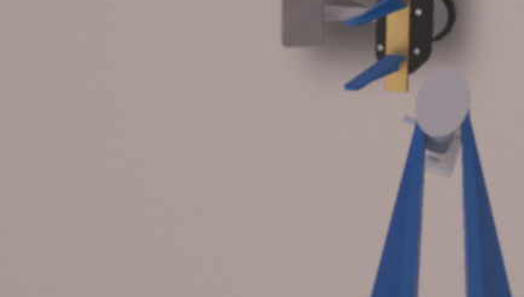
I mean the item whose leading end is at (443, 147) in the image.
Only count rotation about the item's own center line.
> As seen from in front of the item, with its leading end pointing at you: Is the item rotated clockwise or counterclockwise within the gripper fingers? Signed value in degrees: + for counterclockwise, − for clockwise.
19
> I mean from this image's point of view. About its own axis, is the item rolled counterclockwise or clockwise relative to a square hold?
clockwise
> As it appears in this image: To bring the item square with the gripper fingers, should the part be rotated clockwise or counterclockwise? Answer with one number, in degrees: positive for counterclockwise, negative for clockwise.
19
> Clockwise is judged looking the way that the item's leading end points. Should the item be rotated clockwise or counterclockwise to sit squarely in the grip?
counterclockwise
